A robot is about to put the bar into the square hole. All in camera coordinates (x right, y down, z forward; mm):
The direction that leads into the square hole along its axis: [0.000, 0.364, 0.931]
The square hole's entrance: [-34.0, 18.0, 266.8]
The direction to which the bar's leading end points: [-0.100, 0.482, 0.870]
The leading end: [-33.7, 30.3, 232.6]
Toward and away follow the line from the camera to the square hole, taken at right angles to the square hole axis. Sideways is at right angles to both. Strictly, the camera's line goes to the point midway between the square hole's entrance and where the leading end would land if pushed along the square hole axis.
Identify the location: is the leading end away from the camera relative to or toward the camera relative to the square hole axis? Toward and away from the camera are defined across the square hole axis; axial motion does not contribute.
toward
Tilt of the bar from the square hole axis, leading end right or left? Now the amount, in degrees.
9 deg left
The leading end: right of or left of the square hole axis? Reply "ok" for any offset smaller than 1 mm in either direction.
left
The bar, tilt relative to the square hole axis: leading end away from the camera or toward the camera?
toward
